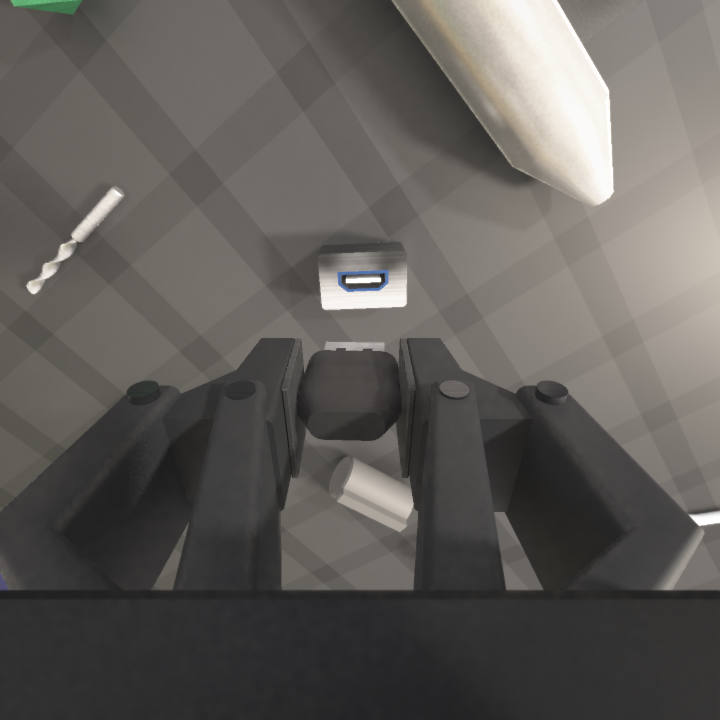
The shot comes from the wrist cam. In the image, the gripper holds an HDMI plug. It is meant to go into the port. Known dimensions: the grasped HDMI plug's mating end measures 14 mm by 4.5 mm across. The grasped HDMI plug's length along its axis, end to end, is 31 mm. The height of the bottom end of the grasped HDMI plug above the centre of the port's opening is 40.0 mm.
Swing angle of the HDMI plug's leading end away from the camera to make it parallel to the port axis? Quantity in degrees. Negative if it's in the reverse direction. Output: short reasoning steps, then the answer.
If it were straight, the HDMI plug would be seen about 27° from end-on
It's seen about 26° from end-on
Its tail end leans 27 - 26 = 1° nearer to the camera, so its leading end points further from the camera
Answer: -1
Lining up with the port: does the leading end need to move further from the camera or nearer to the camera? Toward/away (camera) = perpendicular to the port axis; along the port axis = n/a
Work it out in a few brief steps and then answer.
Leading end at [355, 350], port at [363, 281]
Gap along the axis ≈ 40.0 mm
Pushed straight in, it lands at [356, 294]
Its miss has a component of 13.3 px further from the camera
Scale that way ≈ 2.95 px/mm
Offset = 13.3 / 2.95 = 4.5 mm
Answer: nearer
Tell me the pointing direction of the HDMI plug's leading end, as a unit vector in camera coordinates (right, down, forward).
[0.04, -0.46, 0.89]
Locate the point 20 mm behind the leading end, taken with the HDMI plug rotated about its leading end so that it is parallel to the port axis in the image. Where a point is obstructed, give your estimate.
[354, 395]
